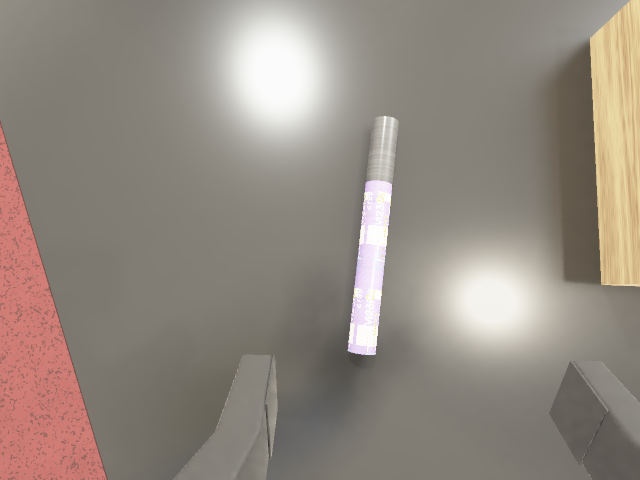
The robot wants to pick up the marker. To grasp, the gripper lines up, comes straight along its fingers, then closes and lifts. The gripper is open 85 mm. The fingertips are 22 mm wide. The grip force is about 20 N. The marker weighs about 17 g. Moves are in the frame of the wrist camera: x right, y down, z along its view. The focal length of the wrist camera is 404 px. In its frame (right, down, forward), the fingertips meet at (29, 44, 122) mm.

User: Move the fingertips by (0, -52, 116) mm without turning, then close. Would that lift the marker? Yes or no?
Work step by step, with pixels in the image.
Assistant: Open fingertips: (298, 224) and (442, 226)
Their height above the table: 12 mm
Way in: clear.
The fingers overlap it by 12 mm from their tips.
Width at the pads: 15 mm
Once gripped, the pads press on it about 5° from head-on.
Weight: about 17 g
Center of mass: (373, 232)
The pads can hold that.
Answer: Yes
